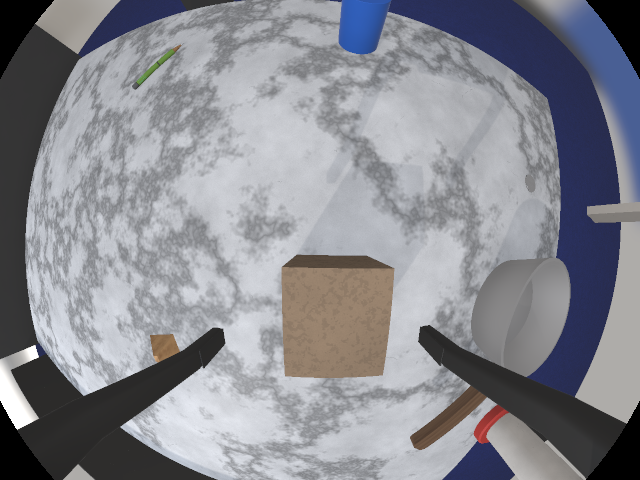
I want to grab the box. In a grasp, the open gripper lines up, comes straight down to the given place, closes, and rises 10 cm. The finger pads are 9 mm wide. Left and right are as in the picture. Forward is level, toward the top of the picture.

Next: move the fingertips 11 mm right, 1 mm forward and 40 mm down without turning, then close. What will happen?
It's held firmly, and lifts cleanly.
